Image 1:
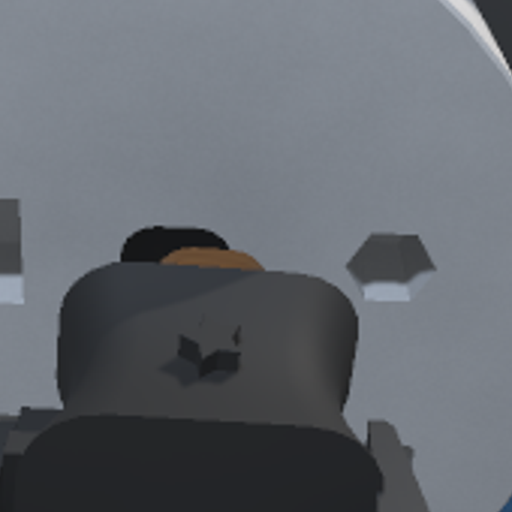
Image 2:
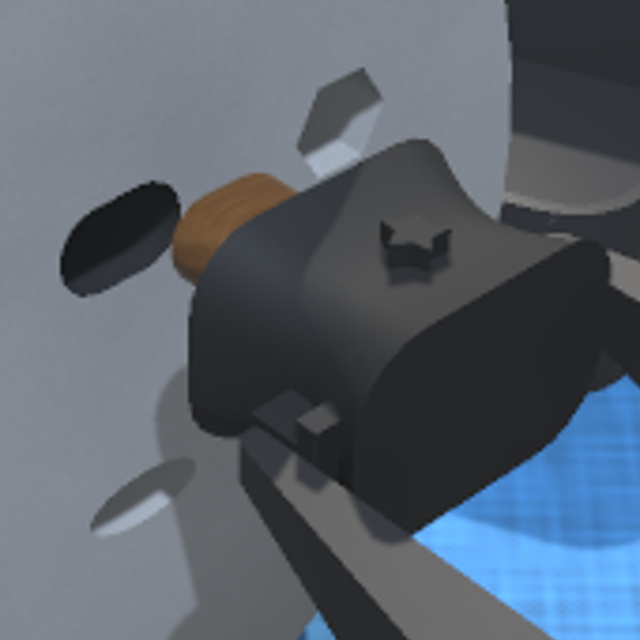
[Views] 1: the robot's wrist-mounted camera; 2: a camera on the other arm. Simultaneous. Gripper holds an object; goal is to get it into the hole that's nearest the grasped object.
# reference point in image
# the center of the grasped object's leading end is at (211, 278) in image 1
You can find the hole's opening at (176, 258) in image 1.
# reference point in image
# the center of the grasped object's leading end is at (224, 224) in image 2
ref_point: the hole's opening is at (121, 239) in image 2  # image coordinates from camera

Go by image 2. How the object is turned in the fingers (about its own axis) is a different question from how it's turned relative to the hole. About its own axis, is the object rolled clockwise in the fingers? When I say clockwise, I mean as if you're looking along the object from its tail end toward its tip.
yes
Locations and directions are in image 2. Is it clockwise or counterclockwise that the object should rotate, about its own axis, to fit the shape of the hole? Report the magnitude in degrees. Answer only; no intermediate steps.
3° counterclockwise
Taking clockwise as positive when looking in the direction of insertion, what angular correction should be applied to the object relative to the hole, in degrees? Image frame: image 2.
-3°
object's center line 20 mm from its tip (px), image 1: (205, 387)
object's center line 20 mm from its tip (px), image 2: (355, 310)
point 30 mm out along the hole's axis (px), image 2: (305, 372)
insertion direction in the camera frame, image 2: [-0.71, -0.55, 0.45]
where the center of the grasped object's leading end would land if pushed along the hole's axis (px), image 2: (159, 179)
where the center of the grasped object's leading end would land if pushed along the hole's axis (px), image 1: (216, 232)
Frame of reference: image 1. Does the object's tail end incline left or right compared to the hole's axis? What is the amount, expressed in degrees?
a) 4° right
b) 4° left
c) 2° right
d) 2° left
c
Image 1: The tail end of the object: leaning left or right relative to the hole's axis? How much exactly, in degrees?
2° right
